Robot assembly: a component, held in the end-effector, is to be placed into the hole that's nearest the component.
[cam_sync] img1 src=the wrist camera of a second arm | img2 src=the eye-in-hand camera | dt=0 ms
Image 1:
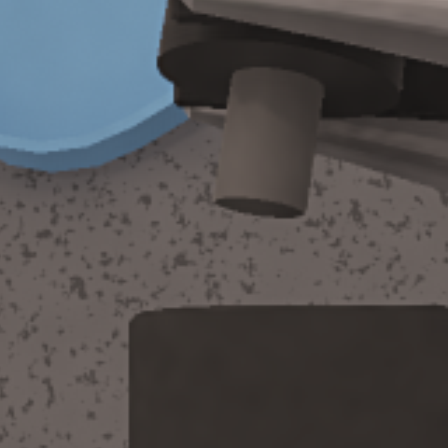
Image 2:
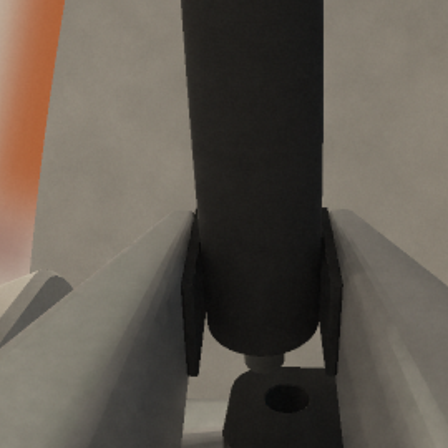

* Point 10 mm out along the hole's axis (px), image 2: (289, 326)
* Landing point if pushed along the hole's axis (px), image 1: (259, 315)
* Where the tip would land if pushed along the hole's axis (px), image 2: (264, 395)
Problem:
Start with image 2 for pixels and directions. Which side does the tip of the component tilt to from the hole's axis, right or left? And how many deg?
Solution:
Right, 1 degree
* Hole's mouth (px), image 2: (287, 397)
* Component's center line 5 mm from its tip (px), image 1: (274, 107)
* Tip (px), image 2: (264, 360)
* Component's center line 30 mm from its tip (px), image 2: (256, 111)
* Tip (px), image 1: (259, 208)
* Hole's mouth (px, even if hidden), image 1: (265, 321)
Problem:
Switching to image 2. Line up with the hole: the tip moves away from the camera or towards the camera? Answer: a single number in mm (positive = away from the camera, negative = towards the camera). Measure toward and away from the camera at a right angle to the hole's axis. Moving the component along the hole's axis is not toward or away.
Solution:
-0.4
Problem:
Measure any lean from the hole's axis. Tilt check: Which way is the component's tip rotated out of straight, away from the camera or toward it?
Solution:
The tip is rotated 8° away from the camera.
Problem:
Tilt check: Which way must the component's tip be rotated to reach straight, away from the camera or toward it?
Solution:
The tip must be rotated 8° toward the camera.
